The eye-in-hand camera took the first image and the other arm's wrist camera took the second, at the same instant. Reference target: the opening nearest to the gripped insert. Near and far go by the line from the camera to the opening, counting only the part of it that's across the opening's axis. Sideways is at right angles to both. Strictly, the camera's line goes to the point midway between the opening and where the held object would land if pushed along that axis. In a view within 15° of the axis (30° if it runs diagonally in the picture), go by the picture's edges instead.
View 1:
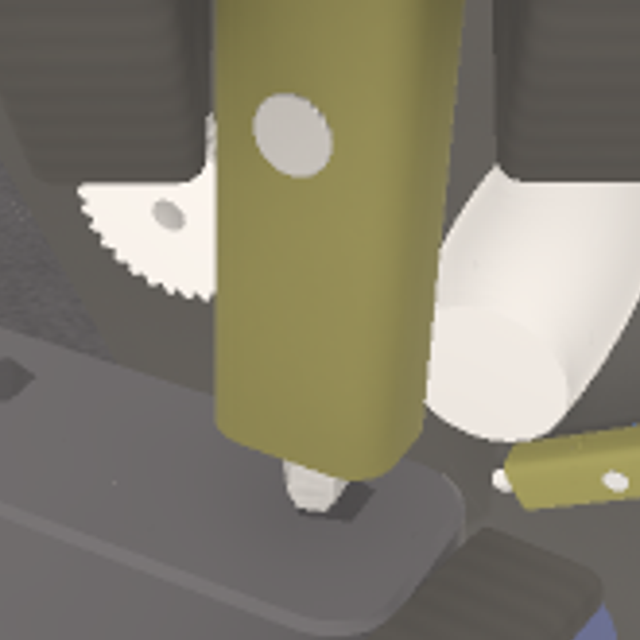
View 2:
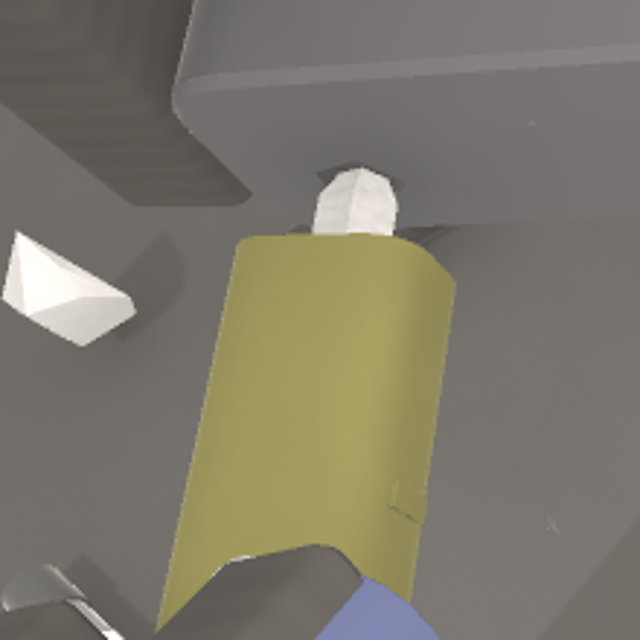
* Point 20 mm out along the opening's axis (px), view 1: [330, 245]
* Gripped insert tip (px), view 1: [315, 497]

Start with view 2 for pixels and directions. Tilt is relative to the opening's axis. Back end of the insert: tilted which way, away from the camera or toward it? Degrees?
Away from the camera, 3°
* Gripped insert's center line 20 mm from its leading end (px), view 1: [327, 243]

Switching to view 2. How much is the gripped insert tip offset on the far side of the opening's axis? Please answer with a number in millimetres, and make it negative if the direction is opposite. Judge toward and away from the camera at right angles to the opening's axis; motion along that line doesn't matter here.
-1.2

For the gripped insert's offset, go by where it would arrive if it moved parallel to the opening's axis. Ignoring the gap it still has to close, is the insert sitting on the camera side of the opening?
Yes
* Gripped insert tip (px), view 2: [365, 179]
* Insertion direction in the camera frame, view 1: [0.03, 0.78, 0.63]
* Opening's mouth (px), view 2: [362, 185]
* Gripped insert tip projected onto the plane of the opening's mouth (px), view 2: [365, 176]
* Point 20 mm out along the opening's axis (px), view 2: [316, 461]
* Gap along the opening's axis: 0.2 mm
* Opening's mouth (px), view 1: [331, 495]

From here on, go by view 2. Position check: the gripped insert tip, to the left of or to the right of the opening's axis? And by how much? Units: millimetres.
Right, 0.1 mm
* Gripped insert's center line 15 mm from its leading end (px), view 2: [328, 387]
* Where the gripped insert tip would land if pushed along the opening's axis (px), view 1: [315, 500]

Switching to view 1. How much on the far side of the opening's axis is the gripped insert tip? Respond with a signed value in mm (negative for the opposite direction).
-0.5

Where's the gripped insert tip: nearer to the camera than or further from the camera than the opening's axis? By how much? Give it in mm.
Nearer, 0.5 mm
